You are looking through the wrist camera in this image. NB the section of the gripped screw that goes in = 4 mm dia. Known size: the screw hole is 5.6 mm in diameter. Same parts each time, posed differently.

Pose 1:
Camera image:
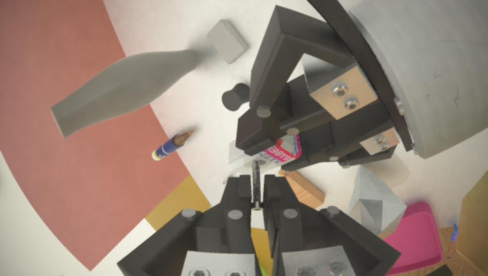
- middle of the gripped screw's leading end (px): [255, 162]
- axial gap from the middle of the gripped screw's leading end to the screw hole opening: 0 mm

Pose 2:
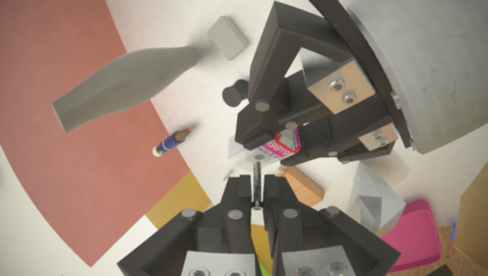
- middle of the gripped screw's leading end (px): [257, 163]
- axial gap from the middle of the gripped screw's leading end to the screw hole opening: 3 mm

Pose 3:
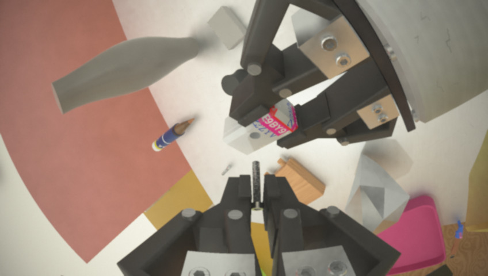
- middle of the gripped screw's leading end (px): [255, 162]
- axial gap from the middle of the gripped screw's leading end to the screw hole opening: 10 mm

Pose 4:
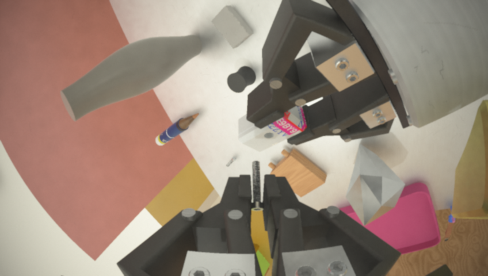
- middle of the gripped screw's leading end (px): [255, 162]
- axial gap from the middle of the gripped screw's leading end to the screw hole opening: 16 mm

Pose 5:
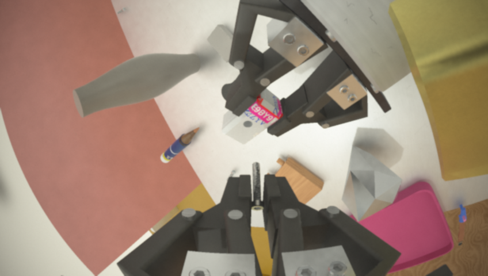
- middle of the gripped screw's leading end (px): [256, 163]
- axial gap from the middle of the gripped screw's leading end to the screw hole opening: 27 mm

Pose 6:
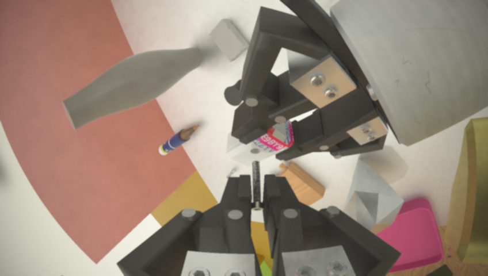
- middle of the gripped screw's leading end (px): [255, 162]
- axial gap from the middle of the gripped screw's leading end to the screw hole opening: 9 mm

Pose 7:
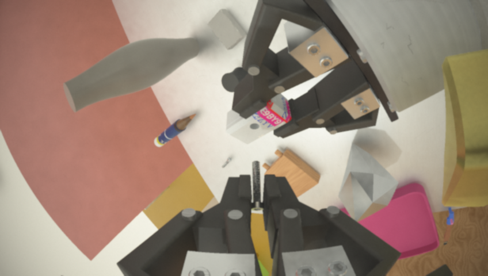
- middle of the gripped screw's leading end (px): [255, 162]
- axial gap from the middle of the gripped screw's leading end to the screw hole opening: 23 mm
